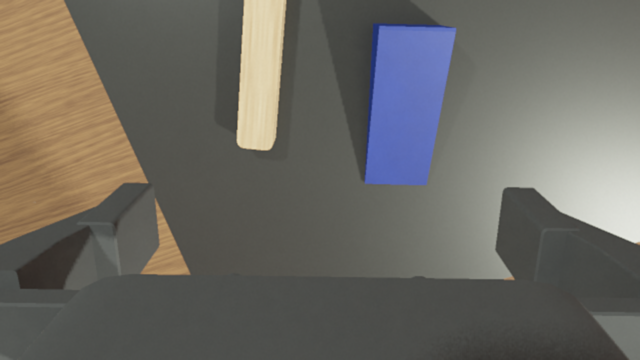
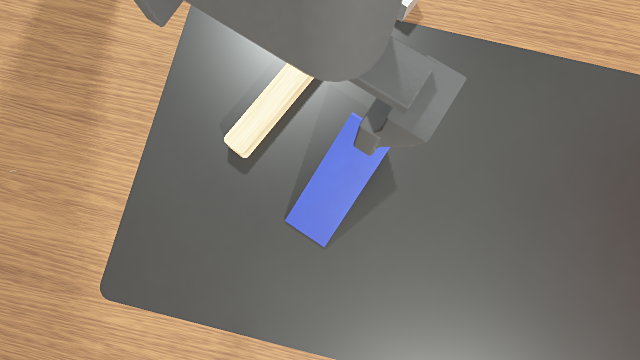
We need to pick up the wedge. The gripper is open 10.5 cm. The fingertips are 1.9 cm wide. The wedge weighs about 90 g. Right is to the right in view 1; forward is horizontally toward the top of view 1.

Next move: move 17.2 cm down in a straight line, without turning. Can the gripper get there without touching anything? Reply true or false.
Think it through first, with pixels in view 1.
Path of the gripper's tip: (327, 218) to (328, 110)
Height above the table: 18.9 cm to 1.8 cm
After 16.3 cm, a finger hits the wedge at (430, 97).
Answer: false
